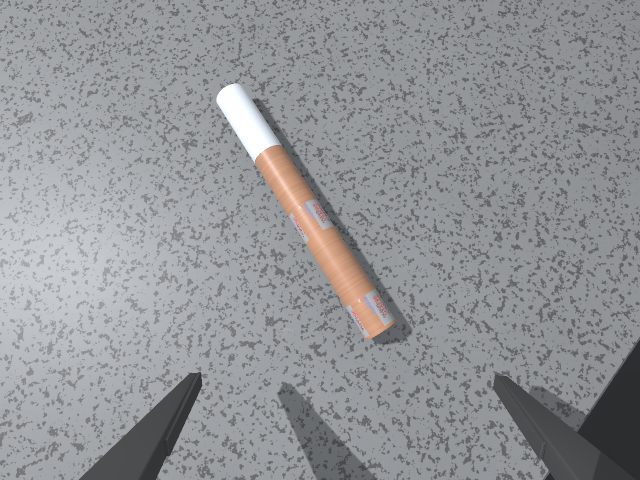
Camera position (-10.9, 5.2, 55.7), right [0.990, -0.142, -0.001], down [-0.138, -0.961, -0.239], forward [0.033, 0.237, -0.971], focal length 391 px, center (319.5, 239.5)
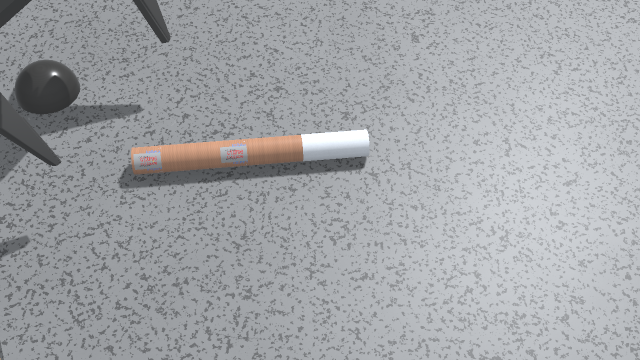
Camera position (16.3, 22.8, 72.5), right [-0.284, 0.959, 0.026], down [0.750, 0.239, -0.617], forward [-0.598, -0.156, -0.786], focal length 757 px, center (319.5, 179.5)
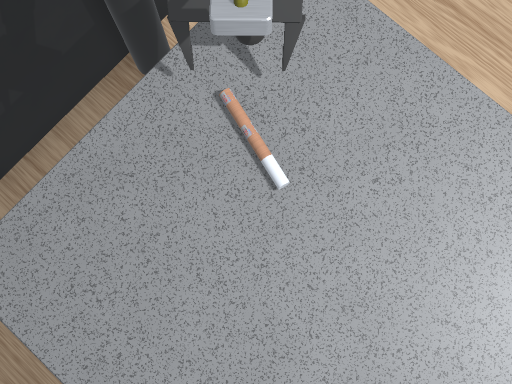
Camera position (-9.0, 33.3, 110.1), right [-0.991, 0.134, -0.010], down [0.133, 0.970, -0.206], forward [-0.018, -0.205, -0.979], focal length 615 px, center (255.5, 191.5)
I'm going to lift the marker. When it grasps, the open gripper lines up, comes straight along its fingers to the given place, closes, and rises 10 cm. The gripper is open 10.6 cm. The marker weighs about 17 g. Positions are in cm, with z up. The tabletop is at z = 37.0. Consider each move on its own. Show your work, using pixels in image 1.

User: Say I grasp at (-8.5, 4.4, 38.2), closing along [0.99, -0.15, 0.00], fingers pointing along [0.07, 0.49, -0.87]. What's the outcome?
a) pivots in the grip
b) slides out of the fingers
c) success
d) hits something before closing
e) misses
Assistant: Open fingertips: (254, 344) and (499, 346)
Their height above the table: 1.2 cm
Way in: clear.
Between the pads: nothing. They close 0.1 cm short of it.
Answer: e

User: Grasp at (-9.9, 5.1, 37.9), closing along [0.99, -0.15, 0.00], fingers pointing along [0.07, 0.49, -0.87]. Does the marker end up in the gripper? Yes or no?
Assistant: Open fingertips: (223, 333) and (463, 336)
Their height above the table: 0.9 cm
Way in: clear.
The fingers overlap it by 0.5 cm from their tips.
They only catch its edge, so the first finger pushes it aside.
Answer: No

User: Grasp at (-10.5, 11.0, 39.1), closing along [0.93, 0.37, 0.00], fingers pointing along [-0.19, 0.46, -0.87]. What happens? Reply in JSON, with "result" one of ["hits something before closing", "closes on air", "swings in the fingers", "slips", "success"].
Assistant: Open fingertips: (203, 259) and (409, 148)
Their height above the table: 2.1 cm
Way in: clear.
Between the pads: nothing. They close 0.4 cm short of it.
Answer: {"result": "closes on air"}

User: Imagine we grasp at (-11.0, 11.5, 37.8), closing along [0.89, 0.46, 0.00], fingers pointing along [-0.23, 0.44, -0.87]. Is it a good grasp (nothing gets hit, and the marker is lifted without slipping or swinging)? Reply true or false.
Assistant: Open fingertips: (205, 266) and (386, 145)
Their height above the table: 0.8 cm
Way in: clear.
The fingers overlap it by 1.1 cm from their tips.
Width at the pads: 1.5 cm
Once gripped, the pads press on it about 5° from head-on.
Weight: about 17 g
Center of mass: (299, 203)
The pads can hold that.
Answer: true

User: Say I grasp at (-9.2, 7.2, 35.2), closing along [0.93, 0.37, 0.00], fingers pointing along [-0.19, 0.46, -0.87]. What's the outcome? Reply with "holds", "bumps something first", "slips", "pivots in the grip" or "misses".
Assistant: Open fingertips: (257, 344) and (431, 243)
Their height above the table: -1.8 cm
Way in: a finger hits the table at (457, 256).
Answer: bumps something first

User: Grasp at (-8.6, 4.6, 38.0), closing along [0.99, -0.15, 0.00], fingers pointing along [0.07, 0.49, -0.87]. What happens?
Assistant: Open fingertips: (252, 340) and (493, 342)
Their height above the table: 1.0 cm
Way in: clear.
The fingers overlap it by 0.2 cm from their tips.
They only catch its edge, so the first finger pushes it aside.
Answer: A finger catches its edge, and pushes it aside.
